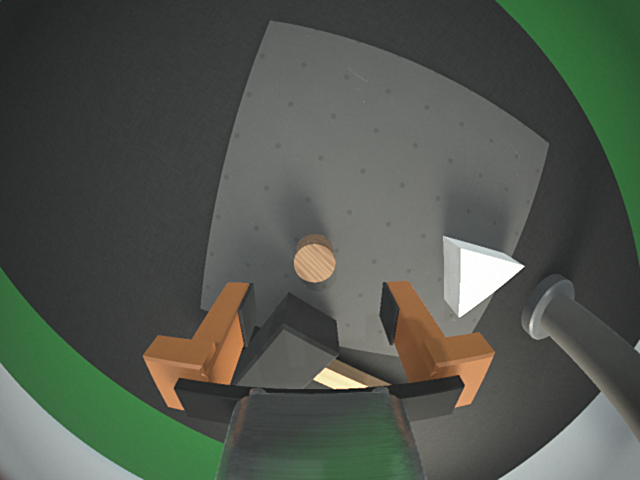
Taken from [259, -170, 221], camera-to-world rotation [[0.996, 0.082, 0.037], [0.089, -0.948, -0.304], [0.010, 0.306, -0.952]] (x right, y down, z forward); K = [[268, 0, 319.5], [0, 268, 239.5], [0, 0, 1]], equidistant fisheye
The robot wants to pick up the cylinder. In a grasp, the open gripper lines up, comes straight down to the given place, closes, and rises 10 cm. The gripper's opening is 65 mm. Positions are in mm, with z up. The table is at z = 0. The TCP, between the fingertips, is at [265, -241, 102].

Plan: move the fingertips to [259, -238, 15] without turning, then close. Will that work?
Yes.

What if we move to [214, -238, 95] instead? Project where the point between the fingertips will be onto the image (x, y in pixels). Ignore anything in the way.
[224, 280]

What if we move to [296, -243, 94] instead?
[373, 300]

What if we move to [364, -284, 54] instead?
[434, 321]

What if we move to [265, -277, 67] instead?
[313, 319]
